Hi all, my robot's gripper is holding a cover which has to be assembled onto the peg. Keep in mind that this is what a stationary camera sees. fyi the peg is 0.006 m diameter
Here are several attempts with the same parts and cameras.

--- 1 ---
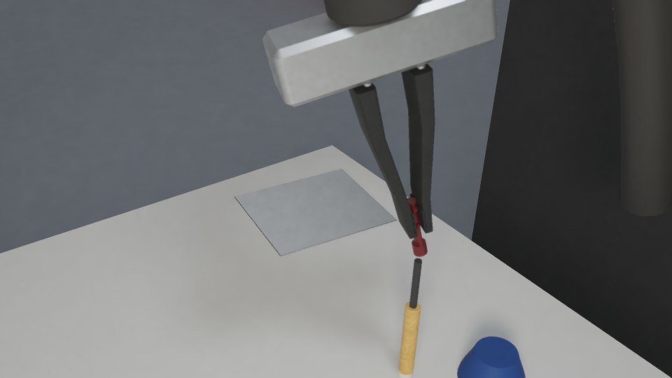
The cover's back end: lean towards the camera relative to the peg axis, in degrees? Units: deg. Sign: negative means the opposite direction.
6
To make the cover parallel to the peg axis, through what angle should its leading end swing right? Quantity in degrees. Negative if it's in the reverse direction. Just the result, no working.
-13
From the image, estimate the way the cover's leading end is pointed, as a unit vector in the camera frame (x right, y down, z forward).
[0.20, 0.79, 0.57]

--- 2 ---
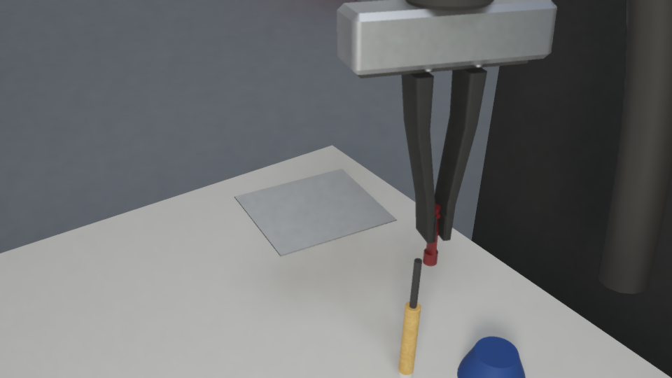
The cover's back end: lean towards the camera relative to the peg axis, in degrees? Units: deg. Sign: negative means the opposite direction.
-2
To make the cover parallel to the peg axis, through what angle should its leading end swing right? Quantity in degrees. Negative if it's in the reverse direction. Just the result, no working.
-1
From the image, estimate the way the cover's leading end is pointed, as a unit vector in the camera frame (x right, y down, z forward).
[-0.02, 0.87, 0.50]

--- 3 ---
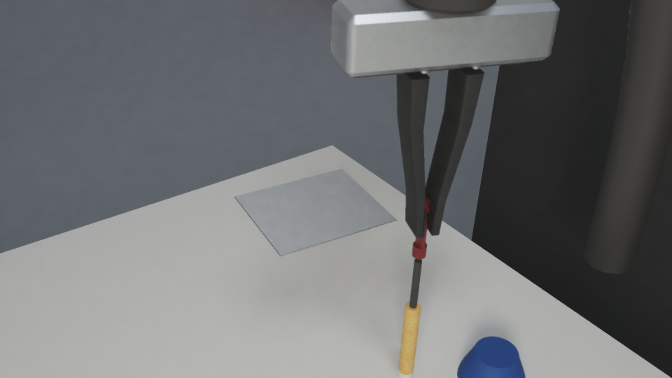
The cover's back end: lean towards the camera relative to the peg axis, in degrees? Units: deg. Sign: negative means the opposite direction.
0
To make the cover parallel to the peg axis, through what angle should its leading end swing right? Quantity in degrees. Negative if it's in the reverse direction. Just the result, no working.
0
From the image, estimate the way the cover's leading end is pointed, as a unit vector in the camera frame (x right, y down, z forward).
[-0.03, 0.85, 0.53]
